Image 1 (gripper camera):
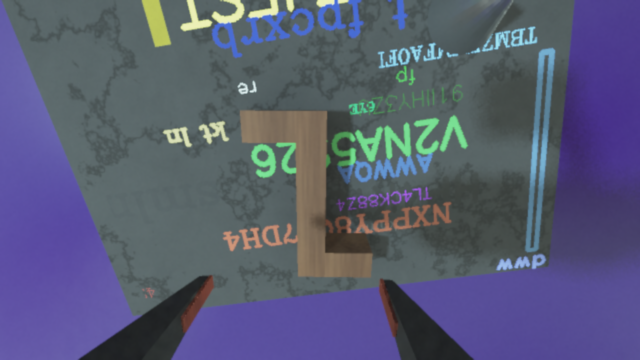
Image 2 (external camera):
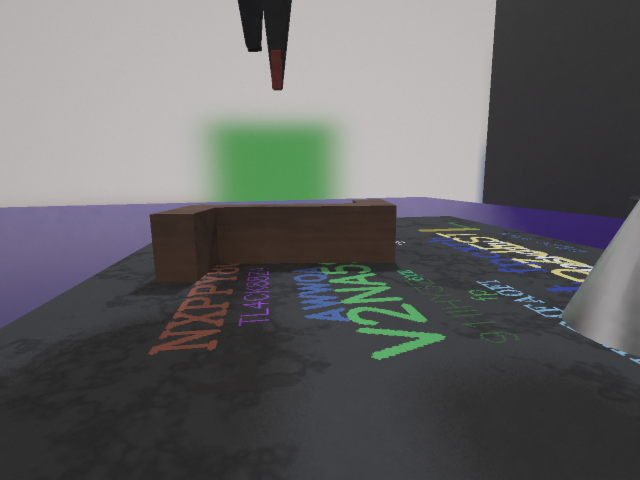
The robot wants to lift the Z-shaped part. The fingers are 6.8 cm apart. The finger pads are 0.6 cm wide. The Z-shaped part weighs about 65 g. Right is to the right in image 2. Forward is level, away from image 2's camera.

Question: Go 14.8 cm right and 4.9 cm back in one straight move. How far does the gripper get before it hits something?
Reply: All the way
